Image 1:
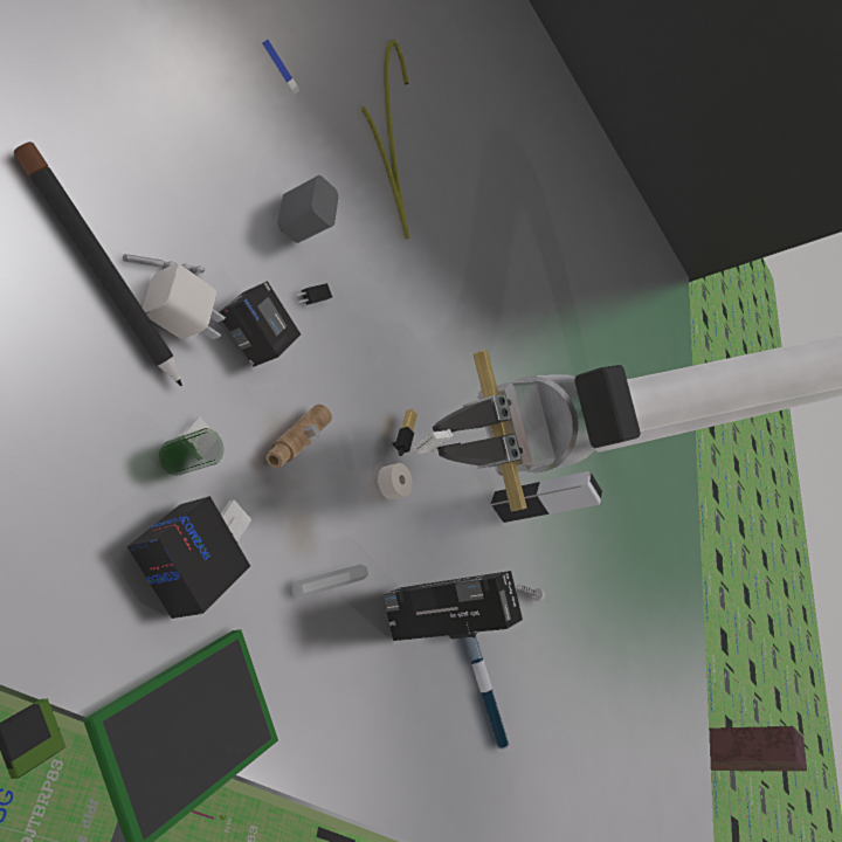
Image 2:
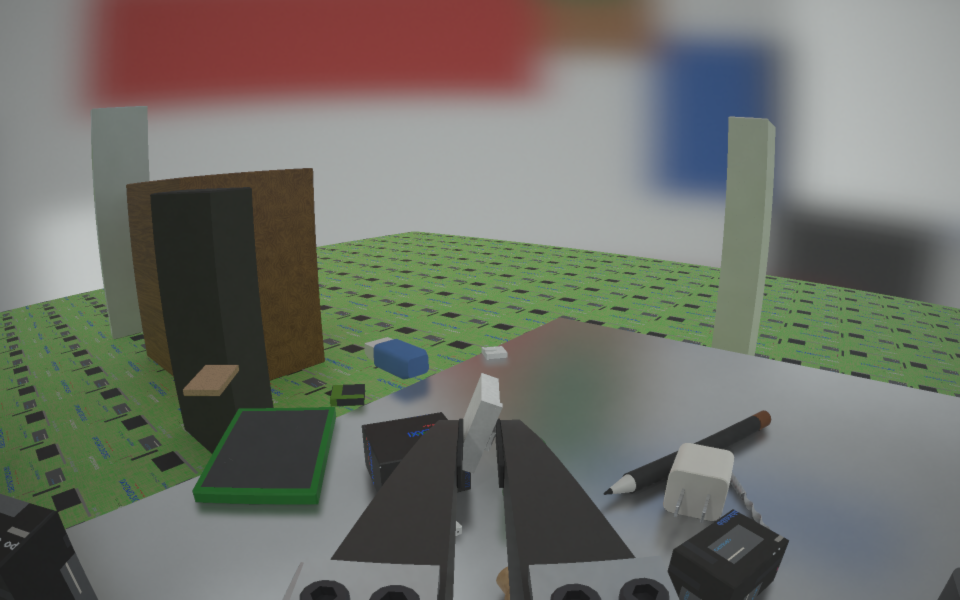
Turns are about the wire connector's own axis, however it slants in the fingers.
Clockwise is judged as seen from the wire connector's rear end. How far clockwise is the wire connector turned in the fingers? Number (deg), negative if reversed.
20

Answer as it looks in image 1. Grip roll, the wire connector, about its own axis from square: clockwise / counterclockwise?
Counterclockwise
